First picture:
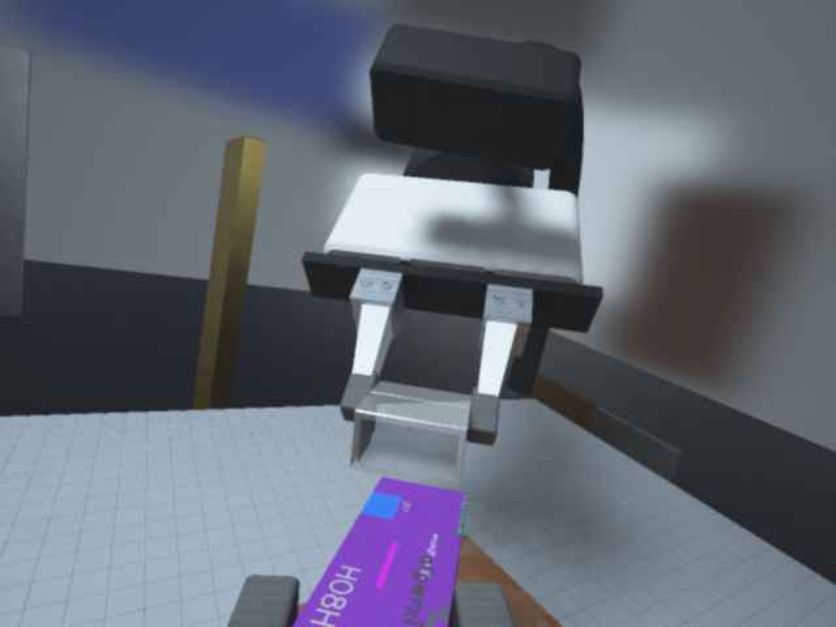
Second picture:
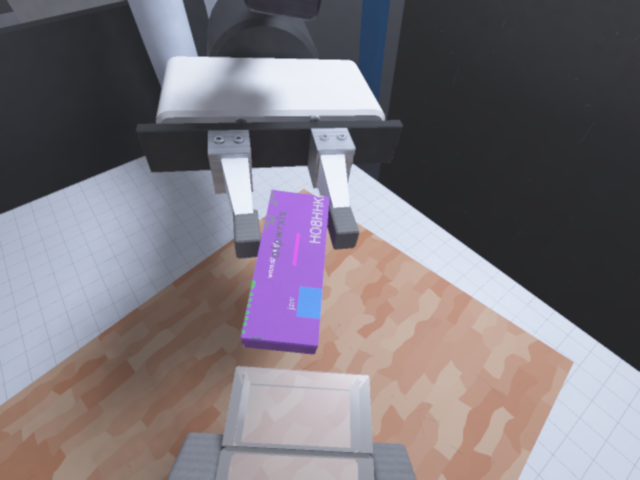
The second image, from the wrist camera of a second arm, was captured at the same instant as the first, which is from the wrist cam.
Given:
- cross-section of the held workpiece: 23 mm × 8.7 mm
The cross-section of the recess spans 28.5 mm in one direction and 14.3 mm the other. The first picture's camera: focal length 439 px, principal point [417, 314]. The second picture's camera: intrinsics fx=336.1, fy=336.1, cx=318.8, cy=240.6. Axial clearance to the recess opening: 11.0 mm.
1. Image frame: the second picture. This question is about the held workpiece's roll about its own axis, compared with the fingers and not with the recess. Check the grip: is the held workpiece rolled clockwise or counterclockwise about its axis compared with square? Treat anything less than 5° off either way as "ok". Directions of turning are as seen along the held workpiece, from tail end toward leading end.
ok
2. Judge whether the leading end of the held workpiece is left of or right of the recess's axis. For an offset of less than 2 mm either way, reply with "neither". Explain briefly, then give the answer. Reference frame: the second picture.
Leading end at [279, 347], recess at [301, 379]
Gap along the axis ≈ 11.0 mm
Pushed straight in, it lands at [275, 385]
Its miss has a component of 25.7 px left
Scale that way ≈ 3.6 px/mm
Offset = 25.7 / 3.6 = 7.1 mm
So: left
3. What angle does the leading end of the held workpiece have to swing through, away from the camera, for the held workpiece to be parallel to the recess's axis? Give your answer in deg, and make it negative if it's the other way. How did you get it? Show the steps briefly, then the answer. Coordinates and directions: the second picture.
Leading end at [279, 347]
50 mm back along its center line: [297, 218]
If it were straight, that would be at [292, 222]
The difference has a component of 4.2 px closer to the camera
At about 1.64 px/mm, that's 4.2 / 1.64 = 2.6 mm
Its tail end leans asin(2.6 / 50) = 3° that way, so its leading end points farther from the camera
So: -3
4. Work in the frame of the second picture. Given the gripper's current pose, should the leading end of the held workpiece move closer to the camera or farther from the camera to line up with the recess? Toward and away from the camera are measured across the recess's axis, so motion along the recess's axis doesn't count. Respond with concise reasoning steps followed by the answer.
The second picture: leading end at [279, 347], recess at [301, 379]
The first picture: leading end at [422, 499], recess at [406, 449]
Let g be the gap along the axis, d the offset away from the second picture's camera, and s the offset to the right in the second picture
s ≈ -7.1 mm
In the second picture it looks 8.8 mm out along the axis: 0.97 g - 0.25 d - 0.01 s = 8.8
In the first picture it looks 9.8 mm out along the axis: 0.45 g + 0.86 d + 0.24 s = 9.8
Solving: g = 11.0 mm, d = 7.6 mm
So: closer
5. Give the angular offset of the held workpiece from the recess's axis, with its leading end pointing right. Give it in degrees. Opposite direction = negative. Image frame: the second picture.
-2
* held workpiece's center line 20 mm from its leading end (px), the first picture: [407, 543]
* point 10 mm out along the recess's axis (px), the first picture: [399, 466]
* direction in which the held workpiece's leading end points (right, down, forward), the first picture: [0.18, -0.08, 0.98]
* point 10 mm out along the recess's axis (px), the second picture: [303, 343]
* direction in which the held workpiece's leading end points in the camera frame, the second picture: [-0.07, 0.83, -0.56]
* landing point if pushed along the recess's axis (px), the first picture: [428, 478]
